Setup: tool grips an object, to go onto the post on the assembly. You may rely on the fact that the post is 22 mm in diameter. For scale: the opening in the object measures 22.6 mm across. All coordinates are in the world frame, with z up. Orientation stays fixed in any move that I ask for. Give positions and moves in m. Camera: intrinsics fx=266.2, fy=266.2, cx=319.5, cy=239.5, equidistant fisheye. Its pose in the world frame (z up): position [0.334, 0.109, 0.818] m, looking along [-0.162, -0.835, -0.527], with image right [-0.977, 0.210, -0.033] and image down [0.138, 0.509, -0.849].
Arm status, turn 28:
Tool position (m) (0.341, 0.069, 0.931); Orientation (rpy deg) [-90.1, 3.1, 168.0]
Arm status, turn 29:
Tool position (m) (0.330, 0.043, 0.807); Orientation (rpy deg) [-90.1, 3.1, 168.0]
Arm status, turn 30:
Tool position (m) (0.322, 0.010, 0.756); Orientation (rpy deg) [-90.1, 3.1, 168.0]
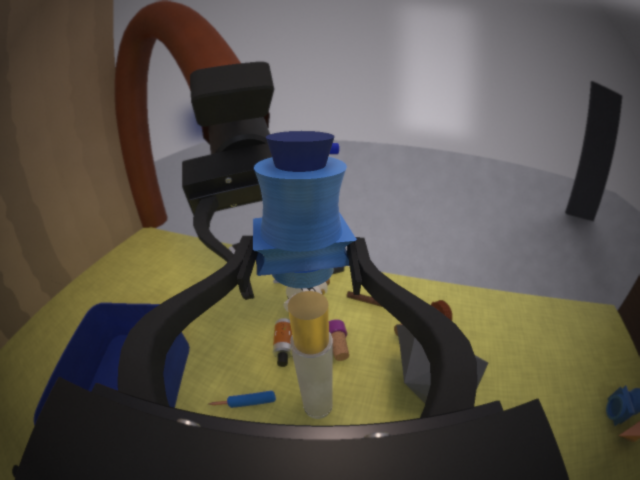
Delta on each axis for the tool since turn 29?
(-0.008, -0.033, -0.051)
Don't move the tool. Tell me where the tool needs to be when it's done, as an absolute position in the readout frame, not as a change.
(0.322, 0.010, 0.756)
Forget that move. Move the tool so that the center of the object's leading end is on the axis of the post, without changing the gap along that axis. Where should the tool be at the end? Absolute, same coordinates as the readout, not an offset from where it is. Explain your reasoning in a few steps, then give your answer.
Now at (0.322, 0.010, 0.756)
Move by (-0.002, -0.003, 0.000)
x: 0.322 - 0.002 = 0.320
y: 0.010 - 0.003 = 0.007
z: 0.756 + 0.000 = 0.756
So: (0.320, 0.007, 0.756)
